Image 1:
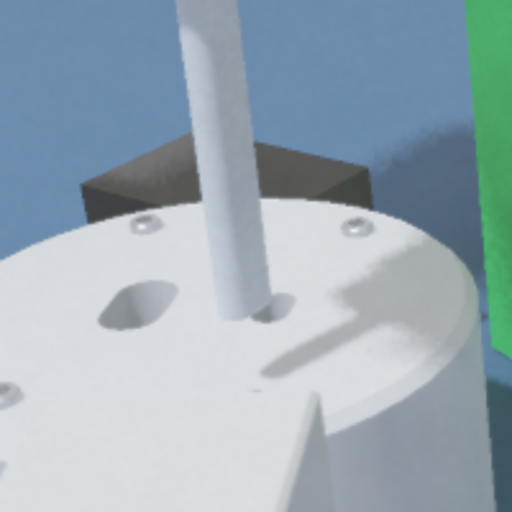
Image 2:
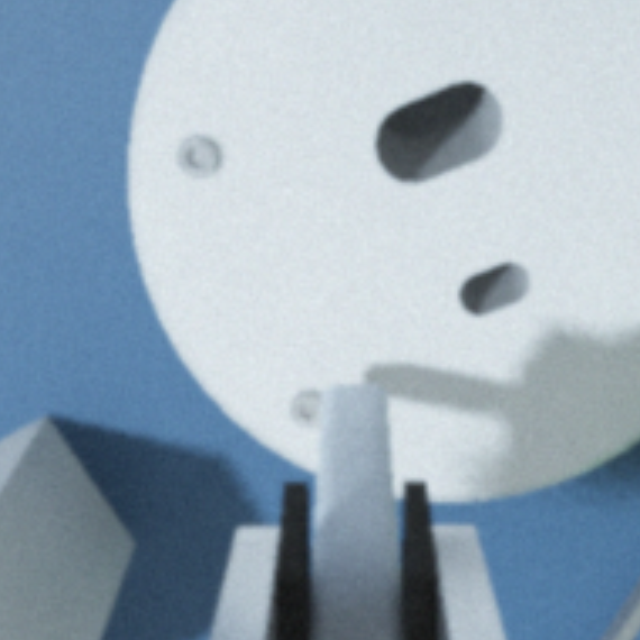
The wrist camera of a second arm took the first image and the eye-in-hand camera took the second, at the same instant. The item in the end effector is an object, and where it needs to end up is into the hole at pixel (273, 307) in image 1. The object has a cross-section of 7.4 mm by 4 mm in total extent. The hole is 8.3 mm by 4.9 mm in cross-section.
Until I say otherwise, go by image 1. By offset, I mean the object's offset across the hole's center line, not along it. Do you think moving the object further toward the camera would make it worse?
Yes
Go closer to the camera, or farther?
Farther.
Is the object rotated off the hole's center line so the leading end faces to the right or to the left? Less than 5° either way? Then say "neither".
neither
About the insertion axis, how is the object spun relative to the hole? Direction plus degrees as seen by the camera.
CW 21.4°
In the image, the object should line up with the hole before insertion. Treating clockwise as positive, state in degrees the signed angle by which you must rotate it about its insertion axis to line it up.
-21.4°
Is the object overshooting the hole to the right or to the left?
left
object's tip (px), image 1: [245, 307]
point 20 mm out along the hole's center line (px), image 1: [252, 162]
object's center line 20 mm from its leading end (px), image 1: [224, 144]
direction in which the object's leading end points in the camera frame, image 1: [0.03, 0.88, 0.47]
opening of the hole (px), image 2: [494, 289]
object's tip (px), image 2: [354, 401]
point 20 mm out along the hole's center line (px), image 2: [508, 345]
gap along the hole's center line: 9.5 mm
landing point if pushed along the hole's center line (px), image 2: [356, 372]
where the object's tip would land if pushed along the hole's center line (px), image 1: [256, 379]
